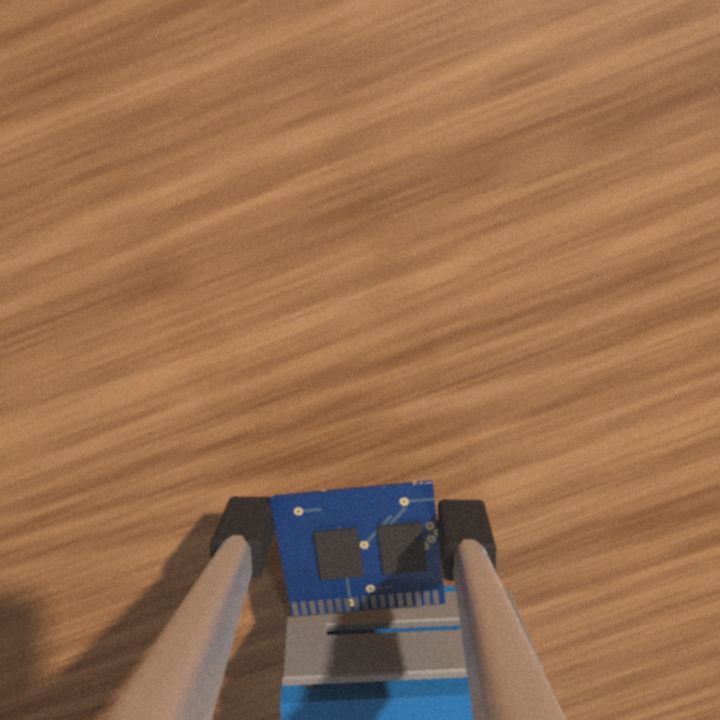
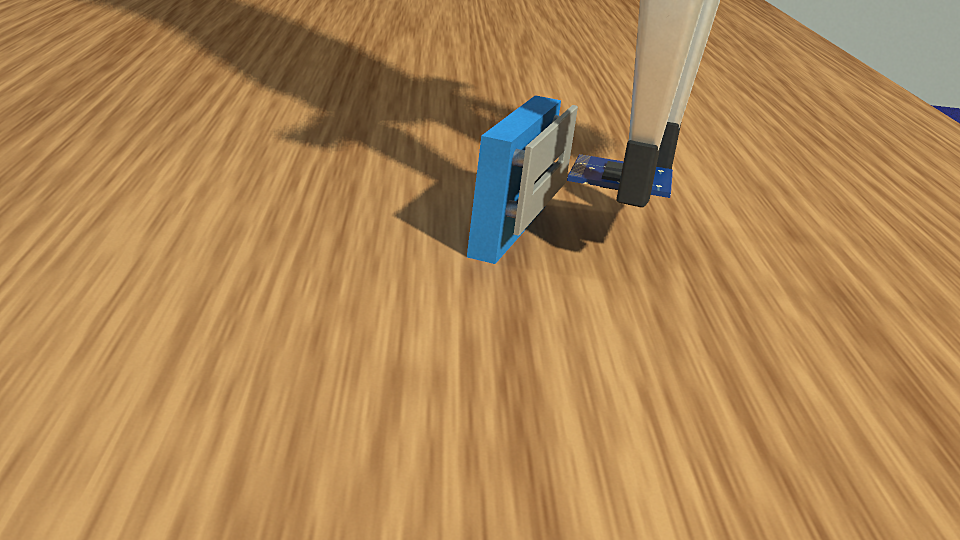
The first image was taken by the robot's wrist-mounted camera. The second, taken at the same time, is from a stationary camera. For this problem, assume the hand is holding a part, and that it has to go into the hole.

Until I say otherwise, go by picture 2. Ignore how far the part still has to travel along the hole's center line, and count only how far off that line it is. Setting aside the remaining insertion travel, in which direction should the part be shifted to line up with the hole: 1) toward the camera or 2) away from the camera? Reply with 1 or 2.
1

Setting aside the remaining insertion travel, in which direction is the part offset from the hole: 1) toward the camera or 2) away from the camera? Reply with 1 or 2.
2

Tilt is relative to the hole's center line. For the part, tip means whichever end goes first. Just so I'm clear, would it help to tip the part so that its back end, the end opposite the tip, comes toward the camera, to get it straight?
Yes

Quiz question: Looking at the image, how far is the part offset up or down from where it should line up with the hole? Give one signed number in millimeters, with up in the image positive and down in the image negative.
+3 mm

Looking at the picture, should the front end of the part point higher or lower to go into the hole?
higher

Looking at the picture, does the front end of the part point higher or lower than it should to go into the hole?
lower
